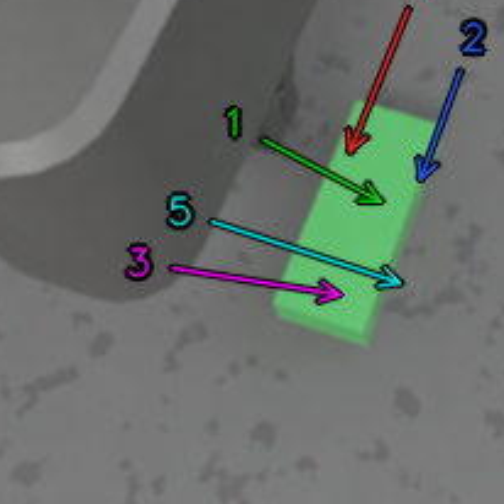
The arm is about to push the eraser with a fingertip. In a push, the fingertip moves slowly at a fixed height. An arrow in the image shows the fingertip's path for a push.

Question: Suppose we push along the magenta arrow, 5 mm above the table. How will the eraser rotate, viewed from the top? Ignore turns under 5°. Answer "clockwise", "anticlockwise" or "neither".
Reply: anticlockwise
